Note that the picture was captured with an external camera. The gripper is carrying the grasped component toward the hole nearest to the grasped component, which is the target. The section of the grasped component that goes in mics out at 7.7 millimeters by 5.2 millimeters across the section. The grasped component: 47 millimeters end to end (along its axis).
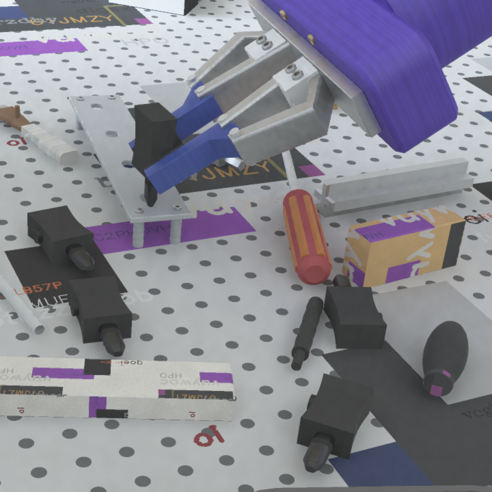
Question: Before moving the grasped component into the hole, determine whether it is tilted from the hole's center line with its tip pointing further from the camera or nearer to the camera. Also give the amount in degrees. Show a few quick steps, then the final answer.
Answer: If it were straight, the grasped component would be seen about 62° from end-on
It's seen about 62° from end-on
Its tail end leans 62 - 62 = 0°
Final answer: 0°
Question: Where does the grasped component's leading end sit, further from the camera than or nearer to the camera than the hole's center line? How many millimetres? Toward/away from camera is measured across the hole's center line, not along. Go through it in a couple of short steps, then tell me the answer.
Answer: Tip at (150, 205), hole at (147, 198)
Gap along the axis ≈ 0.2 mm
Pushed straight in, it lands at (150, 205)
Its miss has a component of 7.4 px nearer to the camera
Scale that way ≈ 0.98 px/mm
Offset = 7.4 / 0.98 = 7.6 mm
Final answer: 7.6 mm nearer
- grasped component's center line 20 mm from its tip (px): (152, 166)
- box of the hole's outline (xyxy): [140, 193, 154, 202]
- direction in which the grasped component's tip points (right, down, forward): [-0.09, 0.86, 0.49]
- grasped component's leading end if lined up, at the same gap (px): (147, 197)
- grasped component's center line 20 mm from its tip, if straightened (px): (152, 166)
